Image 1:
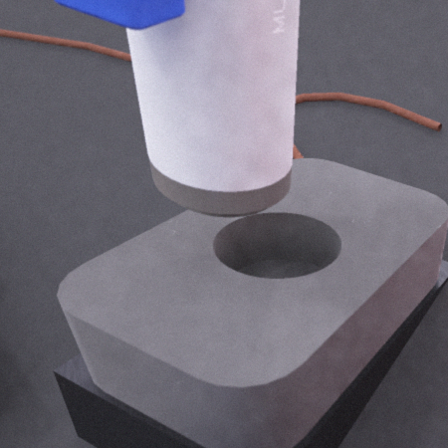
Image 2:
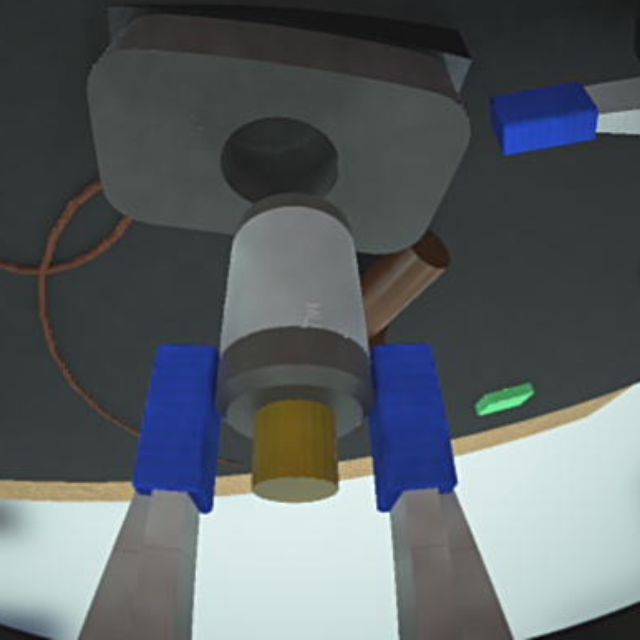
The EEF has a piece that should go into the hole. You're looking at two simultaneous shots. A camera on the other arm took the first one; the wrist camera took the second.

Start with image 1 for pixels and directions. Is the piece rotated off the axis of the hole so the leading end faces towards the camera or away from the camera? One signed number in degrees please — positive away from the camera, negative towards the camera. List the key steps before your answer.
If it were straight, the piece would be seen about 65° from end-on
It's seen about 59° from end-on
Its back end leans 65 - 59 = 6° towards the camera, so its leading end points away from the camera
Answer: 6

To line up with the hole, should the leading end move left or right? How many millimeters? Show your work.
Leading end at (224, 185), hole at (278, 242)
Gap along the axis ≈ 11.8 mm
Pushed straight in, it lands at (231, 239)
Its miss has a component of 46.3 px left
Scale that way ≈ 4.93 px/mm
Offset = 46.3 / 4.93 = 9.4 mm
Answer: Right, 9.4 mm

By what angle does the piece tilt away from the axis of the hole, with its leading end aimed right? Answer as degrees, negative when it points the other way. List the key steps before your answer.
Leading end at (224, 185)
20 mm back along its center line: (218, 75)
If it were straight, that would be at (209, 70)
The difference has a component of 8.6 px right
At about 6.34 px/mm, that's 8.6 / 6.34 = 1.4 mm
Its back end leans asin(1.4 / 20) = 4° that way, so its leading end points left
Answer: -4
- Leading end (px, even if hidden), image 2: (293, 234)
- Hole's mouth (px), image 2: (279, 167)
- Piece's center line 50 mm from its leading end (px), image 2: (295, 458)
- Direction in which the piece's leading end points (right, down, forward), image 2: [0.00, -0.68, 0.73]
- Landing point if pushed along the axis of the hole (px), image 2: (295, 197)

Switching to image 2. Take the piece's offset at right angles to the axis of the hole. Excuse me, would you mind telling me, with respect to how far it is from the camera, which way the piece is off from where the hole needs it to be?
Too far from the camera

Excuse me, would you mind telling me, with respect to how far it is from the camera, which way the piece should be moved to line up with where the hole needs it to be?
Nearer the camera

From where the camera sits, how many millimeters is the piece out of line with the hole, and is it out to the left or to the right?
4.2 mm, to the right

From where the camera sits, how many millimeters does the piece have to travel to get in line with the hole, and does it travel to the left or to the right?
4.2 mm, to the left
